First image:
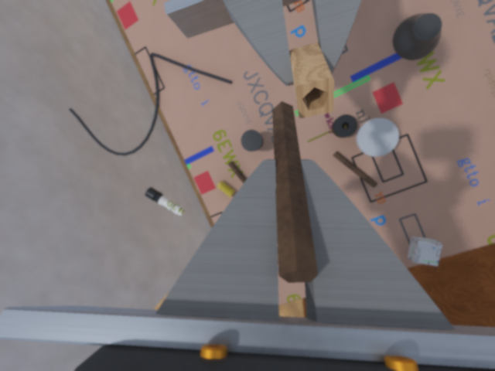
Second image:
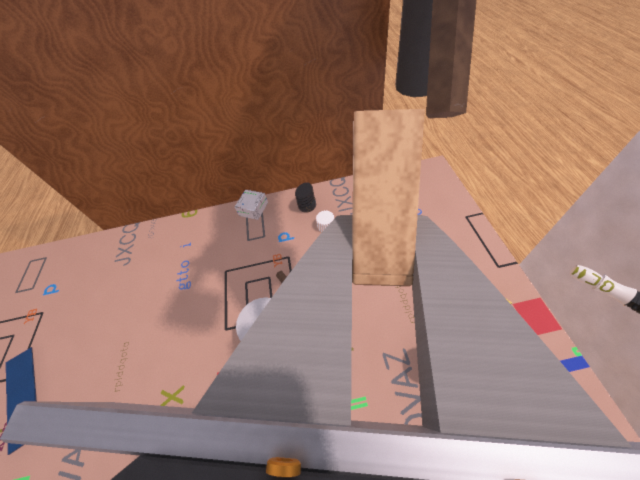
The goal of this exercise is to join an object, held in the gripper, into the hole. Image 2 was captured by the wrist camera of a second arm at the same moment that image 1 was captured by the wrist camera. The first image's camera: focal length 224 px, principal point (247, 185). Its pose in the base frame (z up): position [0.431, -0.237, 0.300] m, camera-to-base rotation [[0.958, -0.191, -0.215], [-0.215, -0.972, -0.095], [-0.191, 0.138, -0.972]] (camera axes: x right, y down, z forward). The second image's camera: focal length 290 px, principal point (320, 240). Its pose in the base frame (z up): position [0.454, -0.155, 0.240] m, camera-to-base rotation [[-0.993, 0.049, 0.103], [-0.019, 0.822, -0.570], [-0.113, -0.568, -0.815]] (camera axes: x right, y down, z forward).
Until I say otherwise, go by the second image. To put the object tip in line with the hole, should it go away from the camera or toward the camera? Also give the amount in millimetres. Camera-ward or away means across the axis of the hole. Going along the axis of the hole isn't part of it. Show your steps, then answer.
The second image: tip at (444, 115), hole at (385, 116)
The first image: tip at (282, 110), hole at (315, 99)
Let g be the gap along the axis, d the offset away from the second image's camera, and s the offset to the right in the second image
s ≈ 13.1 mm
In the second image it looks -0.3 mm out along the axis: 0.99 g - 0.16 d + 0.01 s = -0.3
In the first image it looks -0.4 mm out along the axis: 0.52 g + 0.8 d - 0.31 s = -0.4
Solving: g = 0.3 mm, d = 4.4 mm
So: toward, 4.4 mm
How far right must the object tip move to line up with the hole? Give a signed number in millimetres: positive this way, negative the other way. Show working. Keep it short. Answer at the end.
Tip at (444, 115), hole at (385, 116)
Gap along the axis ≈ 0.2 mm
Pushed straight in, it lands at (444, 115)
Its miss has a component of 59.0 px right
Scale that way ≈ 4.51 px/mm
Offset = 59.0 / 4.51 = 13.1 mm
So: -13.1
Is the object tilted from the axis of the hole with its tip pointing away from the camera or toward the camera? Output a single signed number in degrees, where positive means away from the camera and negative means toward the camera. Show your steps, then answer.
Tip at (444, 115)
20 mm back along its center line: (451, 16)
If it were straight, that would be at (452, 16)
The difference has a component of 0.1 px away from the camera
At about 2.33 px/mm, that's 0.1 / 2.33 = 0.0 mm
Its rear end leans asin(0.0 / 20) = 0° that way
So: 0
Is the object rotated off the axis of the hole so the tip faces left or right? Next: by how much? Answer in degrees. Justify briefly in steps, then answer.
Tip at (444, 115)
20 mm back along its center line: (451, 16)
If it were straight, that would be at (452, 16)
The difference has a component of 0.5 px left
At about 5.04 px/mm, that's 0.5 / 5.04 = 0.1 mm
Its rear end leans asin(0.1 / 20) = 0° that way
So: 0°
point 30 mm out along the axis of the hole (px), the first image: (328, 146)
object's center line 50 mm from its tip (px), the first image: (291, 205)
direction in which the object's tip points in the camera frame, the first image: [0.05, -0.76, 0.64]
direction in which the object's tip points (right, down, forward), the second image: [0.02, 0.97, 0.23]
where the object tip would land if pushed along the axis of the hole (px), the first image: (282, 110)
